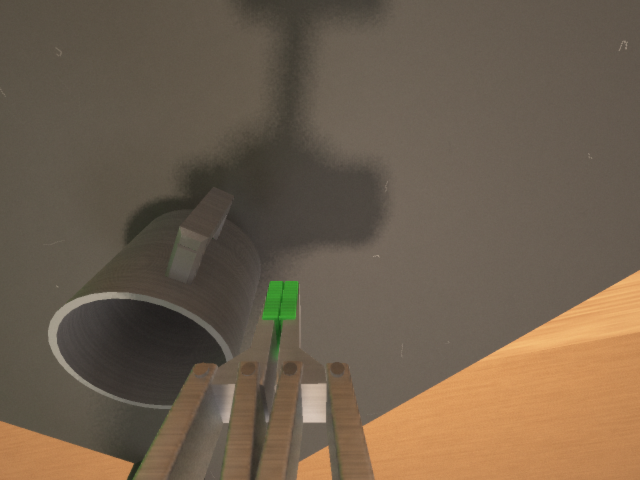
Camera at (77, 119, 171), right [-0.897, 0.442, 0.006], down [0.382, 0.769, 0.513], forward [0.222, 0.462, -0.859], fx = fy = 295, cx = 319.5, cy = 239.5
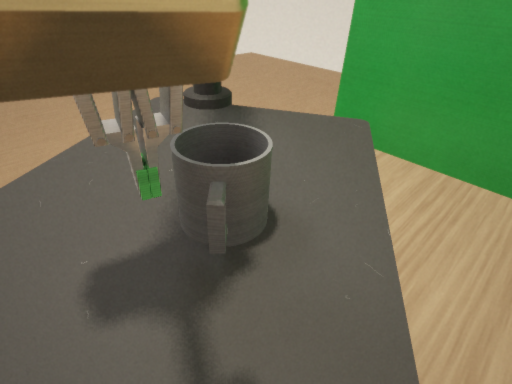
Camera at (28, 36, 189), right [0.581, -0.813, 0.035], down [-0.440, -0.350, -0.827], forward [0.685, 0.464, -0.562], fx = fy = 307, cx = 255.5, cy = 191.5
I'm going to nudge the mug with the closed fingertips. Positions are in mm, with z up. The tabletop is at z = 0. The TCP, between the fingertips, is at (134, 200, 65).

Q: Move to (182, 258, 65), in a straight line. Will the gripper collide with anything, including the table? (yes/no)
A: no

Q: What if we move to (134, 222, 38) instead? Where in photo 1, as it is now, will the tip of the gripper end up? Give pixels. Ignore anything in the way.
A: (308, 294)

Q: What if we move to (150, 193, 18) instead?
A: (264, 250)

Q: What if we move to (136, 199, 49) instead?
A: (283, 280)

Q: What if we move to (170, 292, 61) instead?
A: (307, 408)
